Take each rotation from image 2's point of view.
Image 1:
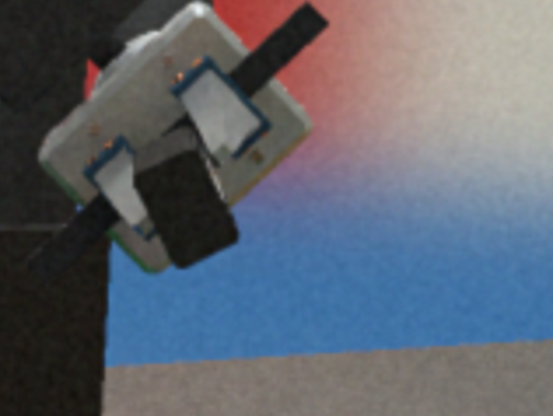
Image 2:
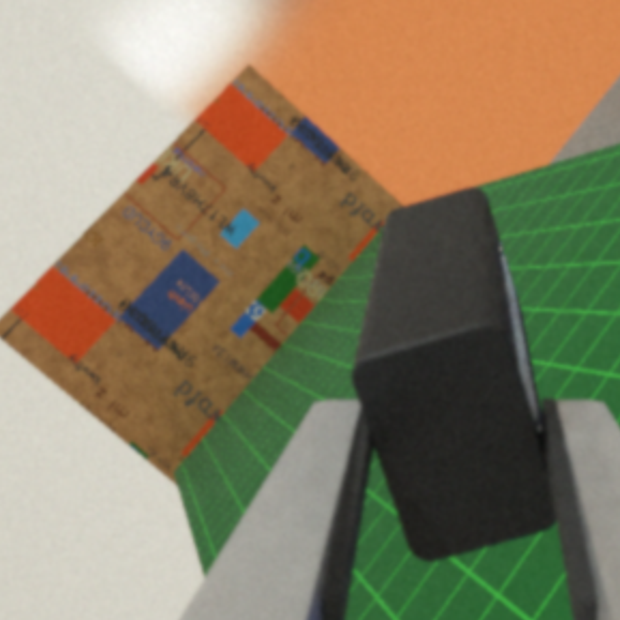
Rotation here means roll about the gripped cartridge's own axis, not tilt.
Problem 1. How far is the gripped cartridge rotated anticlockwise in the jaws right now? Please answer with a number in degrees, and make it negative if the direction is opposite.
17
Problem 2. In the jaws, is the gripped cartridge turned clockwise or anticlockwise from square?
anticlockwise
